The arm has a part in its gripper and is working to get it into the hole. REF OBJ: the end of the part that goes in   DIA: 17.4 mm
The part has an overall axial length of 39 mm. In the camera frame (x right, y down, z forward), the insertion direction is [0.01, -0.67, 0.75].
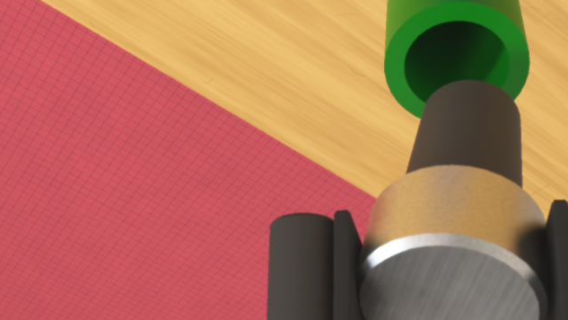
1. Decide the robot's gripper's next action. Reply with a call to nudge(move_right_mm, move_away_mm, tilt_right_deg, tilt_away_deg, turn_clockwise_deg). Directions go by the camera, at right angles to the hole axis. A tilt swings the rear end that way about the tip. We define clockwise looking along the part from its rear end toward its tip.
nudge(-1.6, -1.9, 7, 0, 0)
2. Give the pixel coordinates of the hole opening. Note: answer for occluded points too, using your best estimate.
[456, 67]
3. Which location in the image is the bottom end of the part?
[471, 121]
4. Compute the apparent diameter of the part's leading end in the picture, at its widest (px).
98 px
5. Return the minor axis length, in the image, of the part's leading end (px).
79 px
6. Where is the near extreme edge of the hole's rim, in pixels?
[452, 20]
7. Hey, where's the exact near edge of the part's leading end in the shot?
[468, 80]
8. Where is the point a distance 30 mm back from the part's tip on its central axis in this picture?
[454, 256]
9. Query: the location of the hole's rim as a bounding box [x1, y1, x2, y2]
[404, 21, 509, 110]
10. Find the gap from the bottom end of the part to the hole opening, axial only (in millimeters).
13.0 mm
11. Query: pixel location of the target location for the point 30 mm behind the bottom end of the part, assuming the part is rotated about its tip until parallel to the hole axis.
[483, 257]
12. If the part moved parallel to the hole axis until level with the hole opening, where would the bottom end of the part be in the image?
[467, 76]
